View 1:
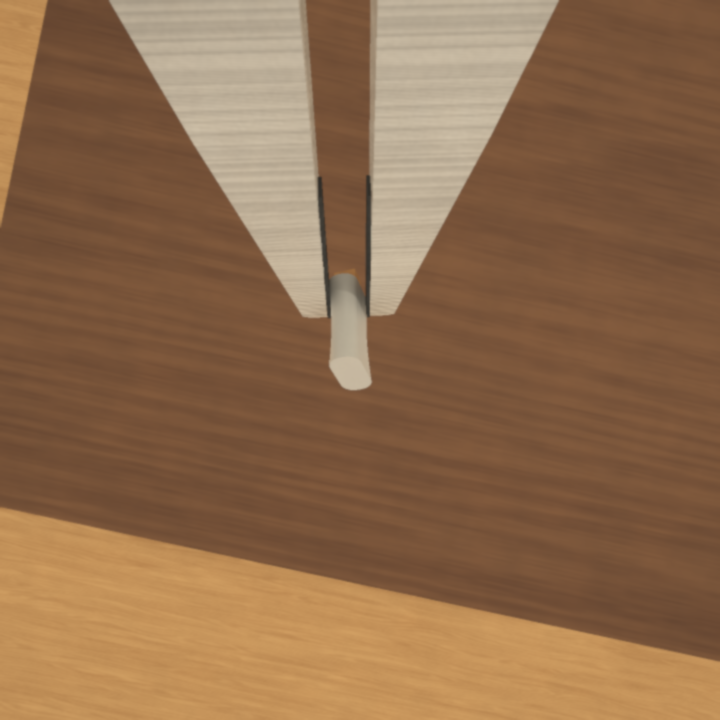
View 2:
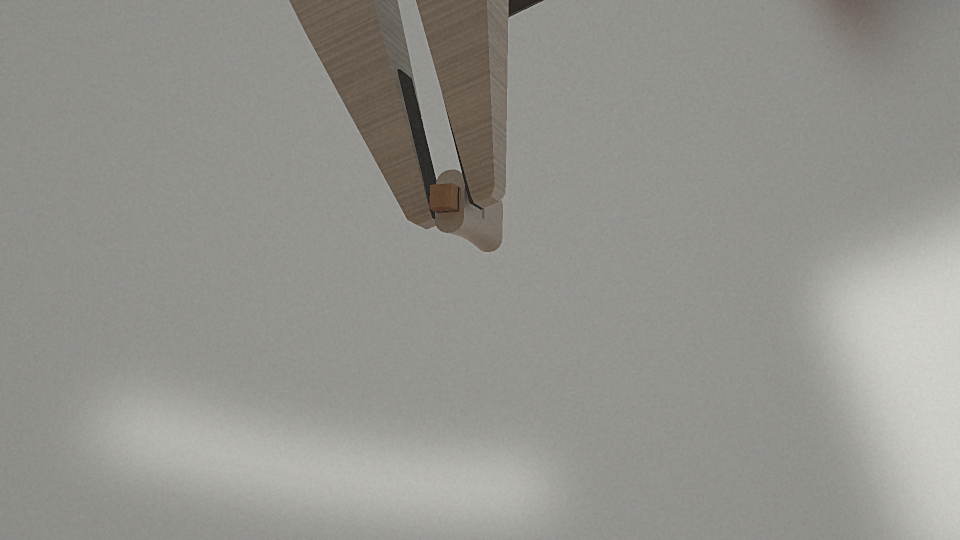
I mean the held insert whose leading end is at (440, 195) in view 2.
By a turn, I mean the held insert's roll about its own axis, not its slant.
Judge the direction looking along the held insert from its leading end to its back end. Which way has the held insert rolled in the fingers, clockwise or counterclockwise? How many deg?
clockwise, 16 deg
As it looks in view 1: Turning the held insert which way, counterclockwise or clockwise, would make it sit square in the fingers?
clockwise
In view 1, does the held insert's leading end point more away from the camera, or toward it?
away
